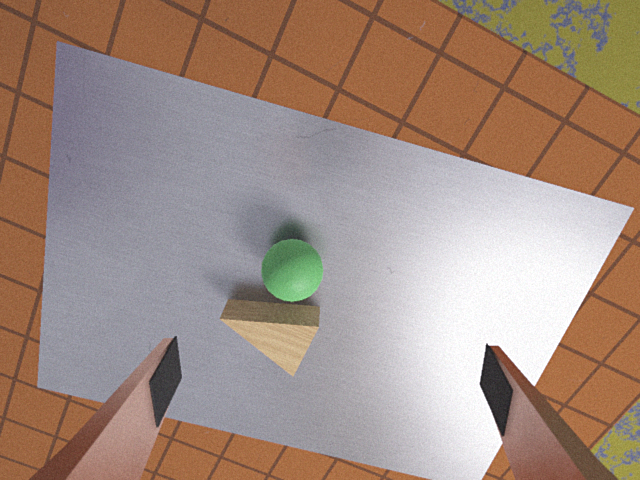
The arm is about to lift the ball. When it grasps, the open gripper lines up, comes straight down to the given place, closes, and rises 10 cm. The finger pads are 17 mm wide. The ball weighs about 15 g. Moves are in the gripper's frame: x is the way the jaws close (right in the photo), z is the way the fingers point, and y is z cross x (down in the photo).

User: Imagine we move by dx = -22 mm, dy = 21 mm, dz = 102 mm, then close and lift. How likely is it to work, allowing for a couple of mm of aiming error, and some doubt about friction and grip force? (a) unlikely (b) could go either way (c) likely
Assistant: a

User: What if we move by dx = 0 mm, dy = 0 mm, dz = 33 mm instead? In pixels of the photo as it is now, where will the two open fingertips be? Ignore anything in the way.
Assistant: (204, 308) and (457, 313)

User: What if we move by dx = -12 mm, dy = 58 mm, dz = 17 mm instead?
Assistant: (179, 446) and (422, 452)

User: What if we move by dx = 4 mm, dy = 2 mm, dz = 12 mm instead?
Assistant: (201, 343) and (482, 349)

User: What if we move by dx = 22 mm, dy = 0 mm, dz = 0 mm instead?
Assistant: (243, 358) and (547, 365)
